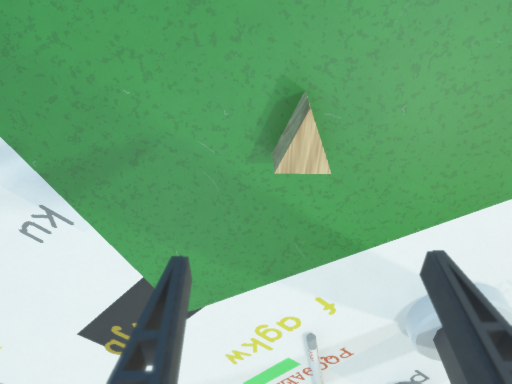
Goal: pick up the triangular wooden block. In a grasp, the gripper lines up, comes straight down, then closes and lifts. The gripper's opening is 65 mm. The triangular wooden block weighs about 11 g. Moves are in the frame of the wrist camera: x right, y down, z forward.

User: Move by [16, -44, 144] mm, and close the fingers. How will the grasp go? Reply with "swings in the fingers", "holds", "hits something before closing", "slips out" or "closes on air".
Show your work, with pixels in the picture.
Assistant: Open fingertips: [252, 156] and [354, 154]
Their height above the table: 5 mm
Way in: clear.
The fingers overlap it by 19 mm from their tips.
Width at the pads: 33 mm
Once gripped, the pads press on it head-on.
Weight: about 11 g
Center of mass: [302, 143], 13 mm horizontally from the middle of where it's gripped
The pads can hold that.
Answer: holds
